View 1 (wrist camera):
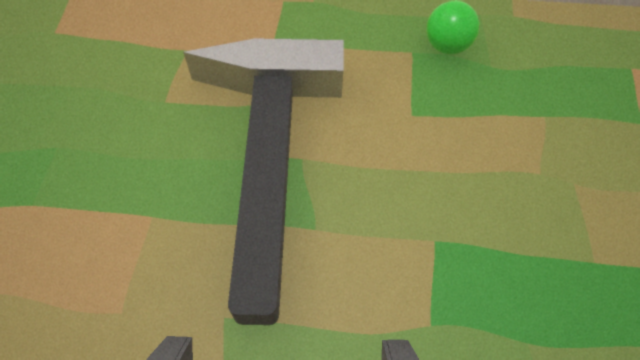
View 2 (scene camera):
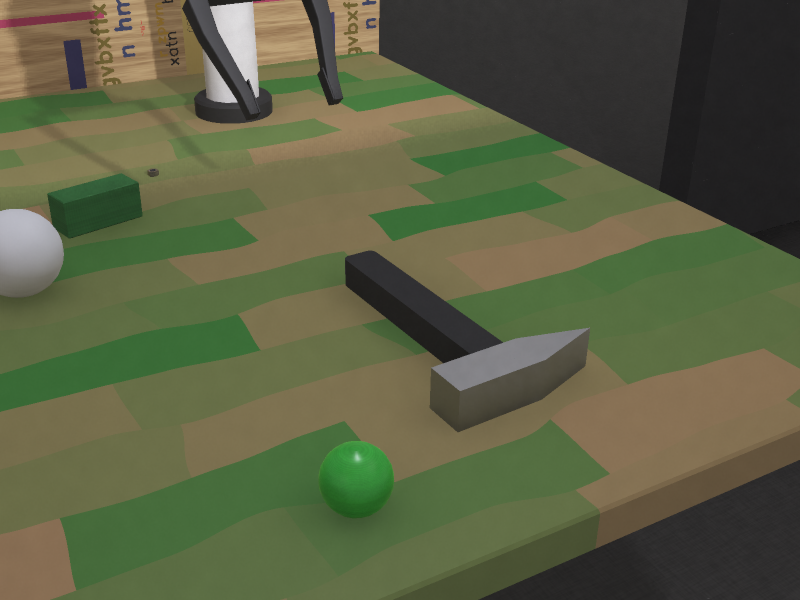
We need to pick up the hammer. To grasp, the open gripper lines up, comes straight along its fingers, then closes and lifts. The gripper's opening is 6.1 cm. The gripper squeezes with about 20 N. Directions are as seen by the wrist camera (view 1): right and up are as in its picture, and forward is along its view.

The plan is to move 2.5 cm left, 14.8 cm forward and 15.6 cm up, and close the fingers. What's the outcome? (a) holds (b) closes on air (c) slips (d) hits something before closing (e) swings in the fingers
b

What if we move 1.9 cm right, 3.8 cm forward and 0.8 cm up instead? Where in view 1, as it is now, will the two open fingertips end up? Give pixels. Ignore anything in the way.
(265, 298) and (418, 300)

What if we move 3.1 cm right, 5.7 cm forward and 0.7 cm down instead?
(297, 322) and (436, 324)

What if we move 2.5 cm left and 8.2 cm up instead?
(115, 99) and (304, 102)

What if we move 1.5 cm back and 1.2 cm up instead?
(180, 328) and (387, 331)
